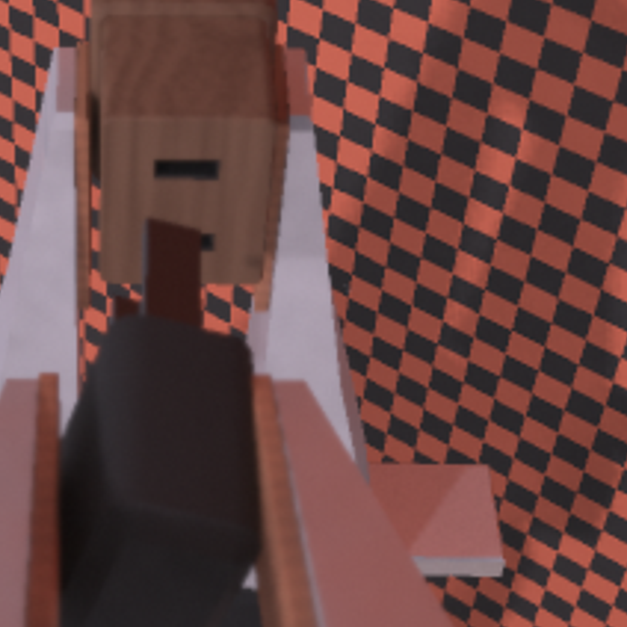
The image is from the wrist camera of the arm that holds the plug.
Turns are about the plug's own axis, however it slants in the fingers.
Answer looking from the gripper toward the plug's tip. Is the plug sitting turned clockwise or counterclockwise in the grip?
clockwise
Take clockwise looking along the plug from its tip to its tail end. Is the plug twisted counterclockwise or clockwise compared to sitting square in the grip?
counterclockwise
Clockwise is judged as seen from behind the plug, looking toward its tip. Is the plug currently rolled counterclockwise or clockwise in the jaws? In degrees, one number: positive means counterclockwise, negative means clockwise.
-16.1
